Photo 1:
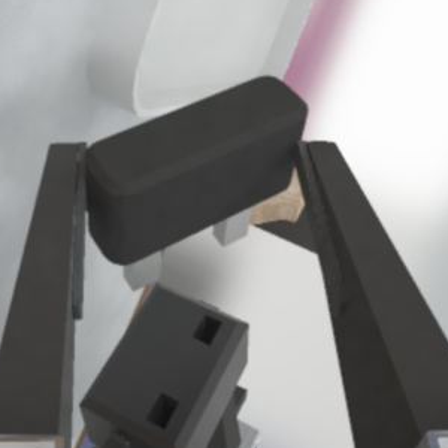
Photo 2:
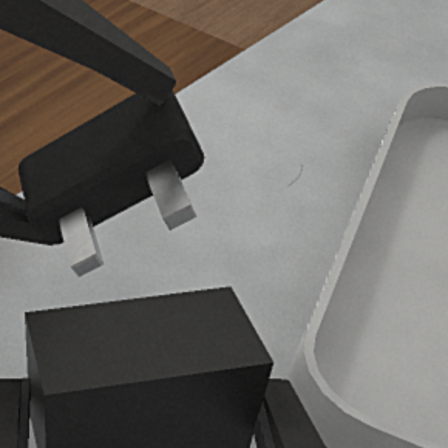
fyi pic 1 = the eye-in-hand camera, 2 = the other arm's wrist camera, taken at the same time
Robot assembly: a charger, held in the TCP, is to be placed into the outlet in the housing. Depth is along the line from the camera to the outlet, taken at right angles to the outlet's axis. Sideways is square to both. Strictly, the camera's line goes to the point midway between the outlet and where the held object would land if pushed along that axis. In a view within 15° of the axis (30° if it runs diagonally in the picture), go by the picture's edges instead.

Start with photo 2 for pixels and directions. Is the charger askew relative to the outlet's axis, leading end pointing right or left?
Left

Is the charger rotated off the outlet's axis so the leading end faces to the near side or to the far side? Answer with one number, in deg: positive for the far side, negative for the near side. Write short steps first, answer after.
Leading end at (133, 243)
30 mm back along its center line: (104, 160)
If it were straight, that would be at (101, 171)
The difference has a component of 8.4 px to the near side
At about 3.6 px/mm, that's 8.4 / 3.6 = 2.3 mm
Its rear end leans asin(2.3 / 30) = 4° that way, so its leading end points to the far side
Final answer: 4

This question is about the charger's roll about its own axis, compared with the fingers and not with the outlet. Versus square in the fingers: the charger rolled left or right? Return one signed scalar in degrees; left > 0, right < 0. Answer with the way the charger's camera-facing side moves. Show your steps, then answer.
Across its leading end, its midline runs from (74, 273) to (194, 212)
Square in the fingers, that would run from (95, 288) to (174, 194)
So it's rolled about 29° right
Final answer: -29

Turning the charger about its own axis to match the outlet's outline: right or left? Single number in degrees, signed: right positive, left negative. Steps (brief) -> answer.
Across its leading end, its midline runs from (74, 273) to (194, 212)
Matched to the outlet, that would run from (67, 250) to (197, 237)
So it's rolled about 30° left
Final answer: 30

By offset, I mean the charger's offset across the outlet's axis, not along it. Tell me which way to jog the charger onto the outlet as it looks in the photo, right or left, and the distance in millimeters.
Left, 7.5 millimeters

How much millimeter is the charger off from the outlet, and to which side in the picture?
7.5 mm to the right

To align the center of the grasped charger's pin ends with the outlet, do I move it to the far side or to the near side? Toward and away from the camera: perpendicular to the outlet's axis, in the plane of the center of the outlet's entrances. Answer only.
Near side
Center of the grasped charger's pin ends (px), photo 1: (186, 257)
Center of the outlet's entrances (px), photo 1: (186, 368)
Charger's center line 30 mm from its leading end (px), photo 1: (196, 161)
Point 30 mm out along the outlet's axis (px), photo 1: (180, 293)
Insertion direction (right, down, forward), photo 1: [0.10, 0.74, 0.66]
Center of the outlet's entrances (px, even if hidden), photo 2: (124, 324)
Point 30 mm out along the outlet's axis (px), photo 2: (88, 229)
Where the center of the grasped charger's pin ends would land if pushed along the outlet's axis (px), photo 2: (172, 332)
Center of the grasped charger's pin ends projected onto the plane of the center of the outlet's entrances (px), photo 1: (190, 328)
